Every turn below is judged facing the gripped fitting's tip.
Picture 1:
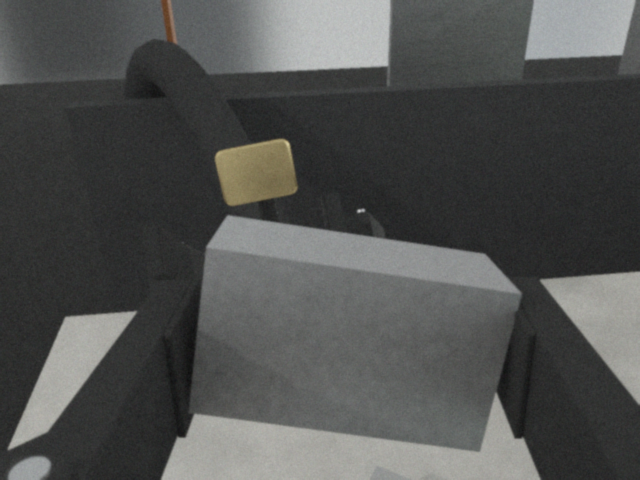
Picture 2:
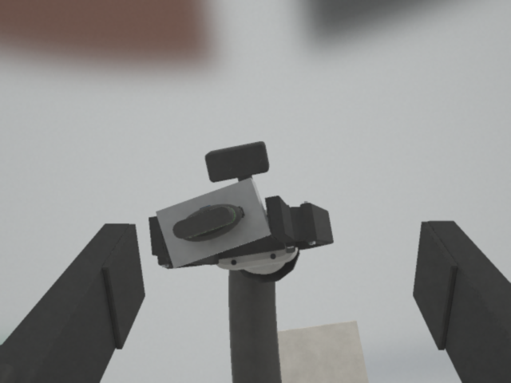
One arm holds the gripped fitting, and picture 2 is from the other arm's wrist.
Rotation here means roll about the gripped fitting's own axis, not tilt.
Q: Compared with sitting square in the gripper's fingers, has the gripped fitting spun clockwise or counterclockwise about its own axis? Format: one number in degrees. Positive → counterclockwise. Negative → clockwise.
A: +10

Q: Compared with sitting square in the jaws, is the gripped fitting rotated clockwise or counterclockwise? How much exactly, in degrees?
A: 10 deg counterclockwise
